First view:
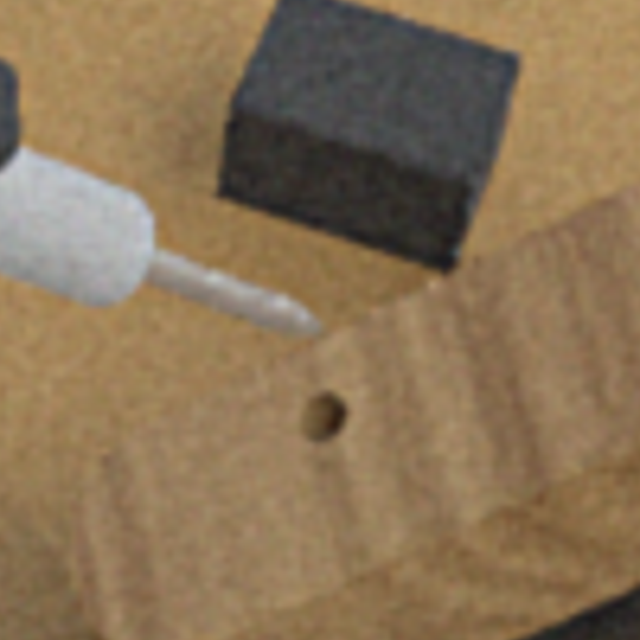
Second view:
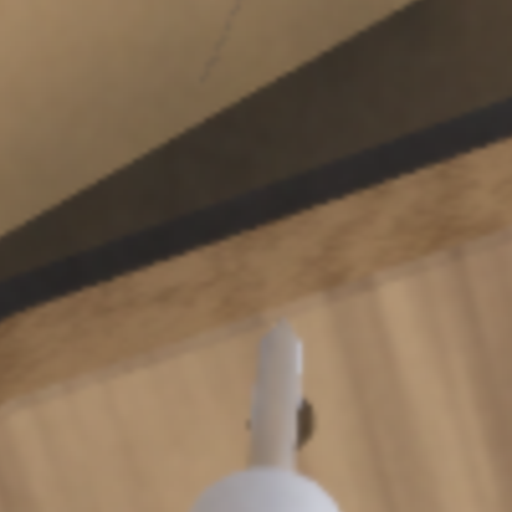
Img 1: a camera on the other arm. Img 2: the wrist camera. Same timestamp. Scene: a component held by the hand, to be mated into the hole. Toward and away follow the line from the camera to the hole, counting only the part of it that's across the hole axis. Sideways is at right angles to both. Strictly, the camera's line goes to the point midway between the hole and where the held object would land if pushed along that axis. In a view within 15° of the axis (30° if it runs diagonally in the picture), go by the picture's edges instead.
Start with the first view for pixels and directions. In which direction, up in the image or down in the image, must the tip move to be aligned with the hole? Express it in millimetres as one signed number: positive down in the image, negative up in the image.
5.4
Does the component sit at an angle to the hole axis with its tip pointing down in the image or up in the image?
up
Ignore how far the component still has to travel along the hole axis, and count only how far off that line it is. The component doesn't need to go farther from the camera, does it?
No, it doesn't.
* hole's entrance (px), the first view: (323,417)
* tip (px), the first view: (321,331)
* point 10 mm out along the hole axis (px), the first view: (262,369)
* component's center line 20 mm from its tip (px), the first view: (172,273)
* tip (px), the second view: (282,320)
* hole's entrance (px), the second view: (282,423)
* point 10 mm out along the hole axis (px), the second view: (295,474)
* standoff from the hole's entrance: 0.6 mm
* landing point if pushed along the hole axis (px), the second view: (282,317)
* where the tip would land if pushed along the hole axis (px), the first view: (325,334)
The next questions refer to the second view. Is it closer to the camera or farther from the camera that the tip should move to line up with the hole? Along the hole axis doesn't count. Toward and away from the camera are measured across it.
farther
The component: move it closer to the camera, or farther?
Farther
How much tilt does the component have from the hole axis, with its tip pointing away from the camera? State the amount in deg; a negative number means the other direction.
-6.9
